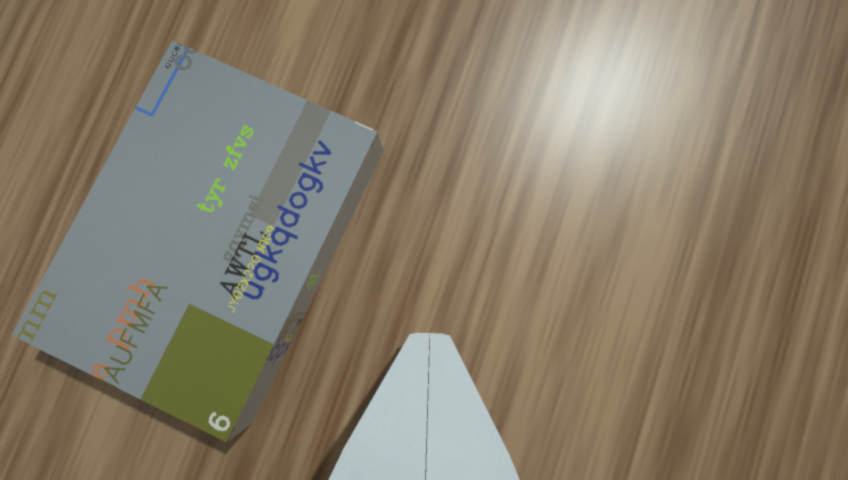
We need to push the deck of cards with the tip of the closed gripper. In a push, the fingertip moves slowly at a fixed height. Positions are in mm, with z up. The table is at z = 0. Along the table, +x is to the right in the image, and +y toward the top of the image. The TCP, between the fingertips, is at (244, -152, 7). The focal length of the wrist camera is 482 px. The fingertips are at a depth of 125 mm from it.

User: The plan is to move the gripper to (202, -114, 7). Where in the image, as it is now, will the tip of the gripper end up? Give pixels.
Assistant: (273, 196)

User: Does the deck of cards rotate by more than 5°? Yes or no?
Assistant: Yes
